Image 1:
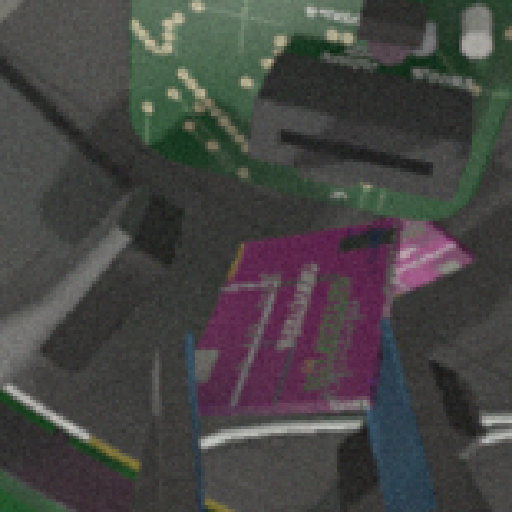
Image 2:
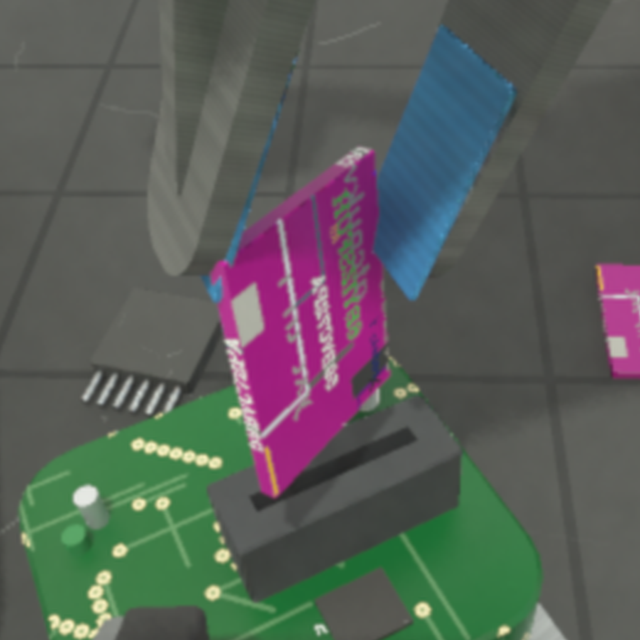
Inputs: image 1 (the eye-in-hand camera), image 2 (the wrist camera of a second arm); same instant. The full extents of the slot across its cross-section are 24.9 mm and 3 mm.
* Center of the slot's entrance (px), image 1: (355, 153)
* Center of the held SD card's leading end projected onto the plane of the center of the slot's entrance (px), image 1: (339, 172)

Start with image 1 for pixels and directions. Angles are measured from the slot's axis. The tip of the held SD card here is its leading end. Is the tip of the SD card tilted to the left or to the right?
The tip is tilted to the left.

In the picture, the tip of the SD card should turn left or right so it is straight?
right
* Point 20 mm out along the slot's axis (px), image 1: (329, 246)

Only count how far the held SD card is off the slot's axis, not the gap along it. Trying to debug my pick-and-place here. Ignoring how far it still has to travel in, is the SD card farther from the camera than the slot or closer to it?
Farther
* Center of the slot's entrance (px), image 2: (335, 467)
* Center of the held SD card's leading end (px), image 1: (320, 235)
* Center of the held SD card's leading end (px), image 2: (330, 430)

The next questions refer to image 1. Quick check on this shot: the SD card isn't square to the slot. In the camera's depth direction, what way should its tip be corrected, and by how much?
Toward the camera, 6°
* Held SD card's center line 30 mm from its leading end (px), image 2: (299, 217)
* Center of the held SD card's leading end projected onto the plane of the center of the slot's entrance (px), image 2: (338, 496)

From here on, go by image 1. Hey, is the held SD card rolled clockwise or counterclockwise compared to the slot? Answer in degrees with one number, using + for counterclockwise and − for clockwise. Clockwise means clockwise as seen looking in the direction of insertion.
29

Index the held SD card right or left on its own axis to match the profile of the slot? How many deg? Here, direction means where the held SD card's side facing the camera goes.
Right, 29°
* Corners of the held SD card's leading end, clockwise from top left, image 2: (376, 371), (390, 376), (275, 499), (261, 492)
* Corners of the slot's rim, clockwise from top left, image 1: (280, 128), (435, 163), (430, 177), (277, 142)
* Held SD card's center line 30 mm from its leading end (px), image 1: (271, 397)

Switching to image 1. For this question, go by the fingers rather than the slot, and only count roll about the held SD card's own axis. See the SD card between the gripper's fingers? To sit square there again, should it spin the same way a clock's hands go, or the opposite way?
It should spin the same way as a clock's hands, by 26°.

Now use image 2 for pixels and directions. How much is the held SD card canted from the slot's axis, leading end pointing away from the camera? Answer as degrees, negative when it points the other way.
-6

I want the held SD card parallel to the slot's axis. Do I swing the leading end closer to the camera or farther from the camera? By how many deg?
Farther, 6°
